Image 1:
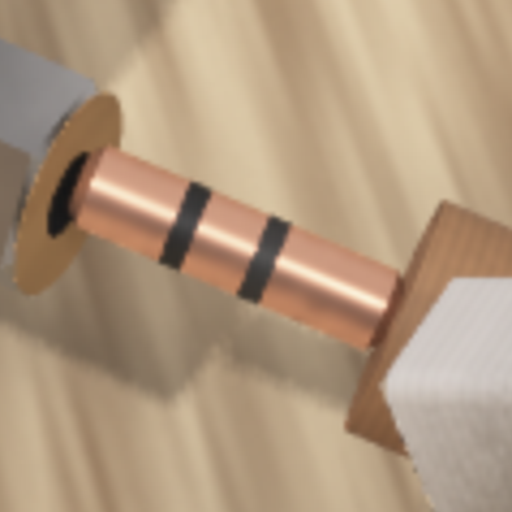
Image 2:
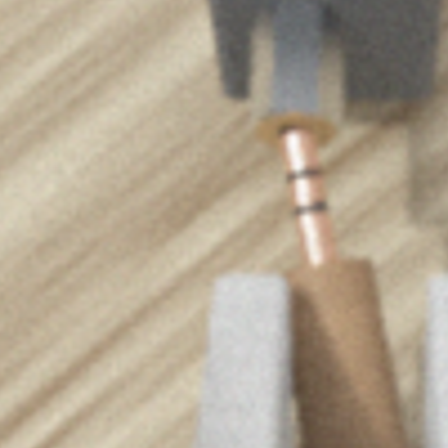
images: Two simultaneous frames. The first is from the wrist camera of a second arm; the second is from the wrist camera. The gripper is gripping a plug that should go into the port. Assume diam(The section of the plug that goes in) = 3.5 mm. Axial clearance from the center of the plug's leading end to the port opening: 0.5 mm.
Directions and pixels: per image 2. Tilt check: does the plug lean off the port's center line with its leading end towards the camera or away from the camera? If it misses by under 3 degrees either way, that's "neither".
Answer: Towards
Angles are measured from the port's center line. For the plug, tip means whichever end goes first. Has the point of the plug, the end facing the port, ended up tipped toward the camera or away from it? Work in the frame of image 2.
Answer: Toward the camera
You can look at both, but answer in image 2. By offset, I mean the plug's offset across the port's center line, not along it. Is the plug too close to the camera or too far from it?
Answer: Too close
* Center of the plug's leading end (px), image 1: (80, 180)
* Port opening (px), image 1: (68, 194)
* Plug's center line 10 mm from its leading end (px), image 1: (304, 277)
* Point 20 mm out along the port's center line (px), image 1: (500, 393)
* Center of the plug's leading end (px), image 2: (296, 132)
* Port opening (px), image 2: (295, 132)
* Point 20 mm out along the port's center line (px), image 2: (290, 325)
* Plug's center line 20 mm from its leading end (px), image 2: (334, 332)
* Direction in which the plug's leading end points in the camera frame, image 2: [-0.20, -0.89, 0.40]
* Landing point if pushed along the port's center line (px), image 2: (296, 127)
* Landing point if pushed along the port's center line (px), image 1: (69, 175)
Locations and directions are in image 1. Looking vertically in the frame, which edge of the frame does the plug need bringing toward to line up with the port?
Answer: The bottom edge
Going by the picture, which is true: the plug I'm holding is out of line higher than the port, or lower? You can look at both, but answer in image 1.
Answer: higher
